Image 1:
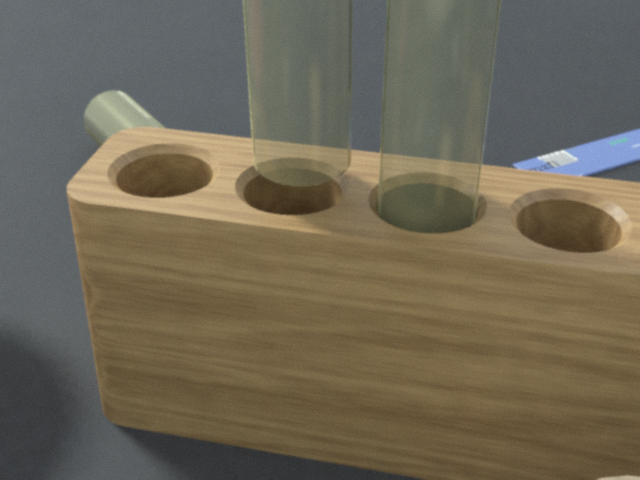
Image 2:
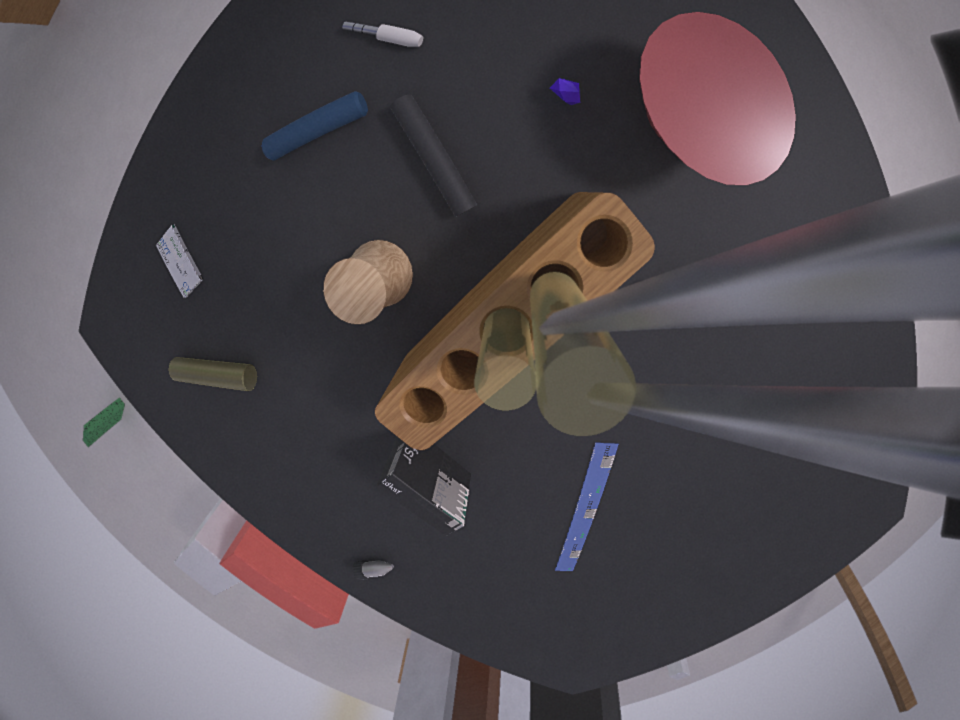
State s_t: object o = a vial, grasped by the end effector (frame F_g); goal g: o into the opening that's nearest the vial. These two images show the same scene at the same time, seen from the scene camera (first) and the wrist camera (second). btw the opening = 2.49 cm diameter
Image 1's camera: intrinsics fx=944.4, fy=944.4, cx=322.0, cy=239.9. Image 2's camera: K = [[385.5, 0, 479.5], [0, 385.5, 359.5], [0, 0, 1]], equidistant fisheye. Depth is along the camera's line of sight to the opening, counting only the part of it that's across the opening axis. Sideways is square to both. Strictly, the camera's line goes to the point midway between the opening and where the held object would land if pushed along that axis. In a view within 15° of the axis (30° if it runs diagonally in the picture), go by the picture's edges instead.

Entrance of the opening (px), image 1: (292, 184)
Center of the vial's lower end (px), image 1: (302, 162)
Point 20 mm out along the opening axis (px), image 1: (291, 112)
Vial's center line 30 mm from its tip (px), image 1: (299, 50)
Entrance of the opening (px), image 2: (555, 288)
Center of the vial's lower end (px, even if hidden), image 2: (554, 296)
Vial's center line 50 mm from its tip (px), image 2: (565, 326)
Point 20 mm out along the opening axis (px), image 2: (560, 299)
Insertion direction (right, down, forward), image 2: [0.07, -0.42, 0.90]
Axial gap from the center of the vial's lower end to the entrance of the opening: 6.2 mm
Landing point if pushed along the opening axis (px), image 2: (553, 292)
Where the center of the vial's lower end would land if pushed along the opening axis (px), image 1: (302, 184)
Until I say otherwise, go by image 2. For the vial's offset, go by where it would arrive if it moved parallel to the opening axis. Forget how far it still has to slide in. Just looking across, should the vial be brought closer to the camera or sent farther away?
closer
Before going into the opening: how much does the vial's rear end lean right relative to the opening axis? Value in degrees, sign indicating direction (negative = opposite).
-1
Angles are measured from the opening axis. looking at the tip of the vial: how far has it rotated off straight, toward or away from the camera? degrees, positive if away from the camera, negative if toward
+3°
